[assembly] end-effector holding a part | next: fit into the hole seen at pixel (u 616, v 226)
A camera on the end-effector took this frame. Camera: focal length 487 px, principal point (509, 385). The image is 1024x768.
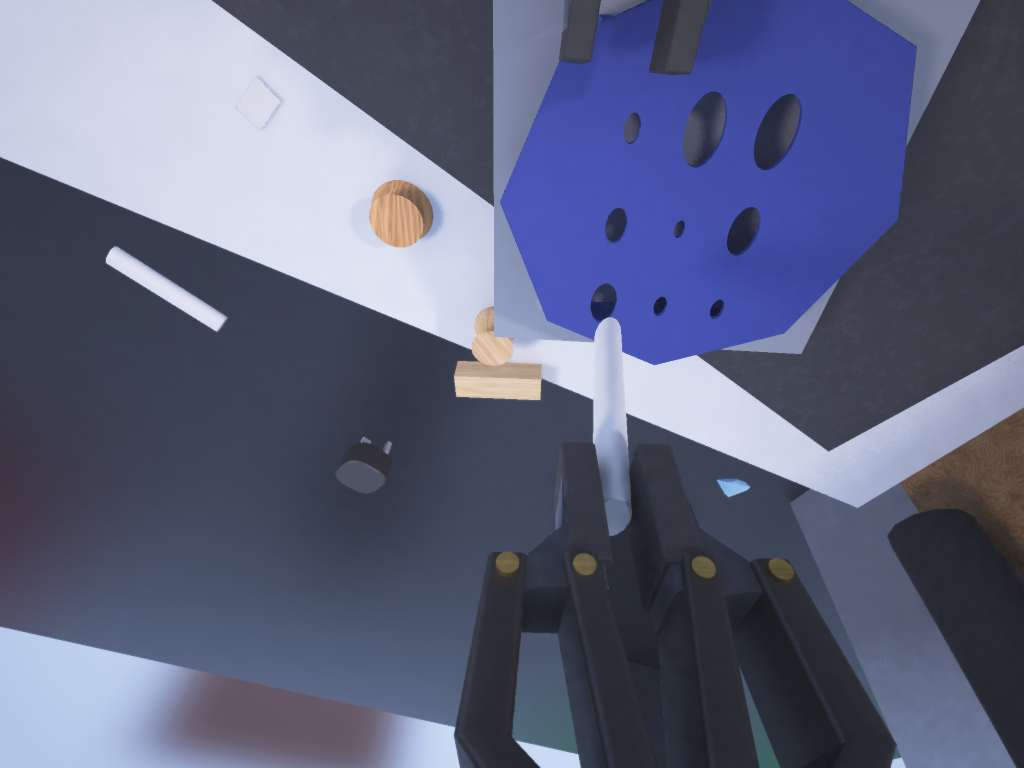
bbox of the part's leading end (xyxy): [596, 318, 619, 352]
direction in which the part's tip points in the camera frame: [0.14, -0.64, 0.75]
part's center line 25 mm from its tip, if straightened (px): (613, 378)
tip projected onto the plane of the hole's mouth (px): (594, 245)

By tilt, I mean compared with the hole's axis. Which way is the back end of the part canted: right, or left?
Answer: It's canted left.

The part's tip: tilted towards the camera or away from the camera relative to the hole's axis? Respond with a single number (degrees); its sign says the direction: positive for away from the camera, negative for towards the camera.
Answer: 1.2

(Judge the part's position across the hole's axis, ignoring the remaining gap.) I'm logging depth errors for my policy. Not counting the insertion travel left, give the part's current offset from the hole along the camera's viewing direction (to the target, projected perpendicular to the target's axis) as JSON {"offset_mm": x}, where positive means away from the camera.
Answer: {"offset_mm": 6.8}

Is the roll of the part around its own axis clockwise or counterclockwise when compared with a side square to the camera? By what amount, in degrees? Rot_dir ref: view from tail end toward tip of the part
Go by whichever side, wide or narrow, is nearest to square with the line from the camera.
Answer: 9.4° clockwise
